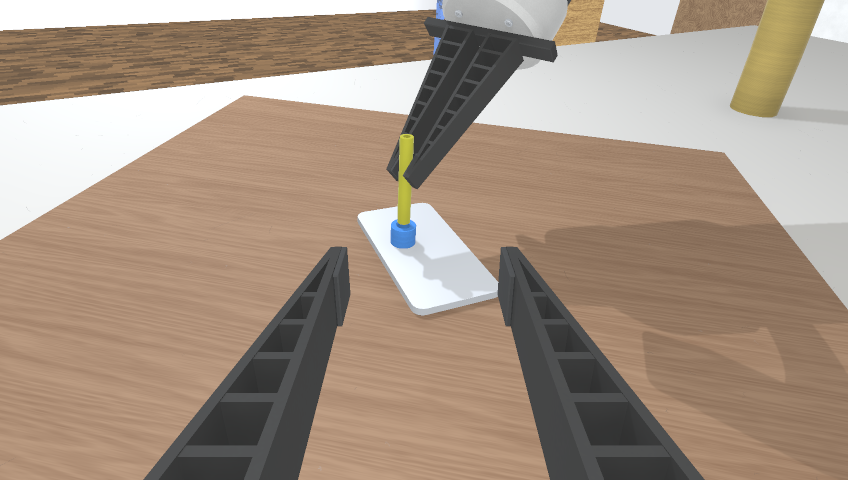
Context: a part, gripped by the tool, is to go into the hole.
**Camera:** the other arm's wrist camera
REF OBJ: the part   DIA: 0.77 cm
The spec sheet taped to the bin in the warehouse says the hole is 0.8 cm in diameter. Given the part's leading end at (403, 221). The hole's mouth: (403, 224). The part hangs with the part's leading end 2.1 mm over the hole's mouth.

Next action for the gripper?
It's lined up and straight, so slide it straight in.
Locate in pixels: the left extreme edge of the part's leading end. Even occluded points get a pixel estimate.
(397, 221)
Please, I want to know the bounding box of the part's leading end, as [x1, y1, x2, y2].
[397, 218, 410, 224]
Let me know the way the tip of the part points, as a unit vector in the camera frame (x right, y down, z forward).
[-0.05, 0.84, 0.54]
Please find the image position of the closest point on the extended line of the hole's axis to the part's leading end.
(403, 221)
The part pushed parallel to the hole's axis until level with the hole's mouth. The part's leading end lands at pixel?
(403, 224)
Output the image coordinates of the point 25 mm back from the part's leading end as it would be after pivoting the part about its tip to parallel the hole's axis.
(405, 184)
